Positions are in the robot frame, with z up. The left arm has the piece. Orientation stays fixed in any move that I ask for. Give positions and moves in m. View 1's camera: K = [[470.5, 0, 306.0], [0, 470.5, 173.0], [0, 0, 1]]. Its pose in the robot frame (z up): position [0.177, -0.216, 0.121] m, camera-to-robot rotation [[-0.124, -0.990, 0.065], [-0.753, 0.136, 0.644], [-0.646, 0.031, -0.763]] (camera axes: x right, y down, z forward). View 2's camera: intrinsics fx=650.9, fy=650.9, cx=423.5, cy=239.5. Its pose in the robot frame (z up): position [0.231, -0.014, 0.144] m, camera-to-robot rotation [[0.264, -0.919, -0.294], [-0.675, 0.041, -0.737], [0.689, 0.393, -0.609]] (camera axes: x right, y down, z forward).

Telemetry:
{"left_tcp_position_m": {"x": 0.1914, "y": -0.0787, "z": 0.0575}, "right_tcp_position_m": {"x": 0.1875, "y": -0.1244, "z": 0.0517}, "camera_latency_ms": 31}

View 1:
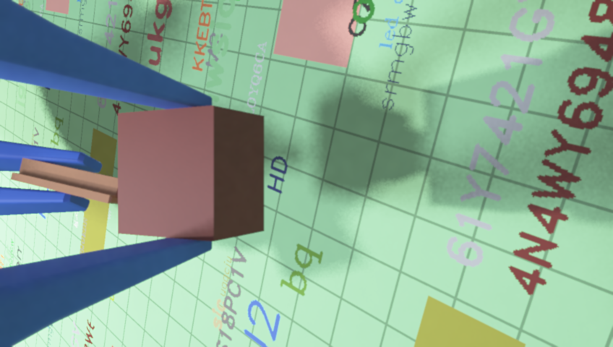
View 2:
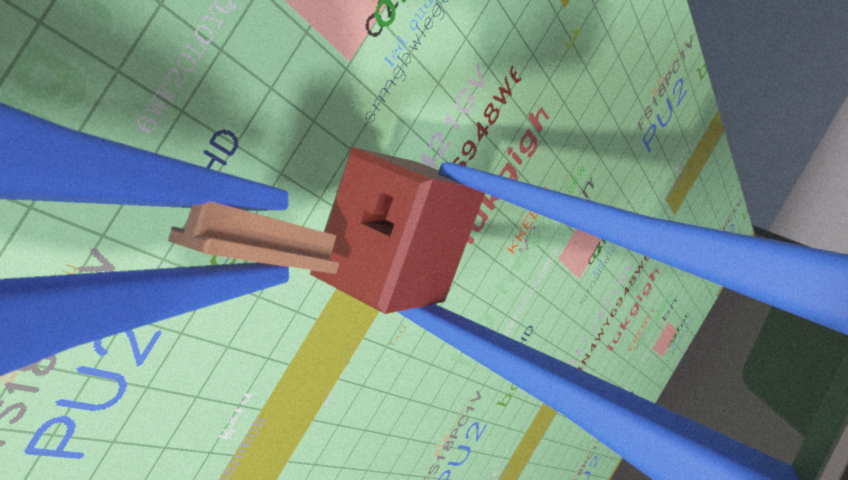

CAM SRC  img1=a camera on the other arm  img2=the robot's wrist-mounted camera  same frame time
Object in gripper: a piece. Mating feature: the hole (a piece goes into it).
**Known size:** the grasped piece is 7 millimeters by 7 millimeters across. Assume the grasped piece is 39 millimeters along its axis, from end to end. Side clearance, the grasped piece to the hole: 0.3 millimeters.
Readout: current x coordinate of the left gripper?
0.1914

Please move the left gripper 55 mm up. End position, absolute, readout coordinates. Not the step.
{"x": 0.1914, "y": -0.0787, "z": 0.1125}

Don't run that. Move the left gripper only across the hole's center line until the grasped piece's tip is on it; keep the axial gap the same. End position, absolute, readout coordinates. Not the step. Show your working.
Now at {"x": 0.1914, "y": -0.0787, "z": 0.0575}
Move by {"x": 0.0096, "y": -0.0021, "z": 0.0028}
x: 0.1914 + 0.0096 = 0.2010
y: -0.0787 - 0.0021 = -0.0808
z: 0.0575 + 0.0028 = 0.0603
Final answer: {"x": 0.2010, "y": -0.0808, "z": 0.0603}
